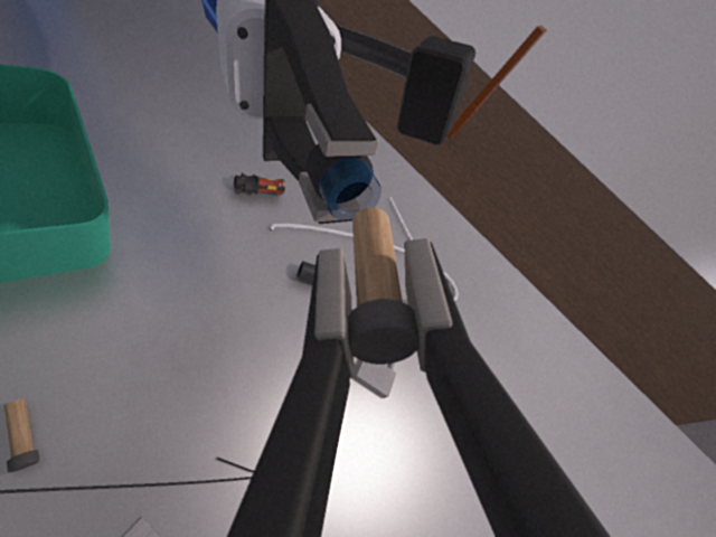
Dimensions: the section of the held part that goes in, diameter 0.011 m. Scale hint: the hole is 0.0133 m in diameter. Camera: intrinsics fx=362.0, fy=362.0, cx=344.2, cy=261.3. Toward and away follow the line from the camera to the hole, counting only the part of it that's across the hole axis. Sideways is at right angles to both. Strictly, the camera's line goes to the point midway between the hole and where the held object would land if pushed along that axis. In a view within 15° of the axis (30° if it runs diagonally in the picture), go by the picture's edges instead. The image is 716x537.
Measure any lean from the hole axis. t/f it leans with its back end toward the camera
true

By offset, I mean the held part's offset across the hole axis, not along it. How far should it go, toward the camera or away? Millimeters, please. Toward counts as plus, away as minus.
-7 mm

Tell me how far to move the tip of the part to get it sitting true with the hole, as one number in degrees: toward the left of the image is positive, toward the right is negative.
14°

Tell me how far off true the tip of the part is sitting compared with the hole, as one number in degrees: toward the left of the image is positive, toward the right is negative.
-14°
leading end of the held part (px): (370,222)
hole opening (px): (354,198)
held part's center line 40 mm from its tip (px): (383,335)
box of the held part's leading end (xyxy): [352, 207, 388, 236]
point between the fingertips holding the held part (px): (375,269)
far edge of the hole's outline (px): (360,210)

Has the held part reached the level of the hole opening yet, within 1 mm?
no
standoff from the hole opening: 19 mm
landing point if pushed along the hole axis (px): (349,183)
